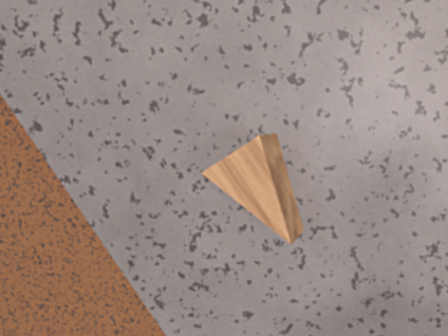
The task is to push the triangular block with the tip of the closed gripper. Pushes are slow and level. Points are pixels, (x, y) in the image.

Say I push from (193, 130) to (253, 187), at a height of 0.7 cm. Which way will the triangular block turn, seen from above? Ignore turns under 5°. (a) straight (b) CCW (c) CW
b
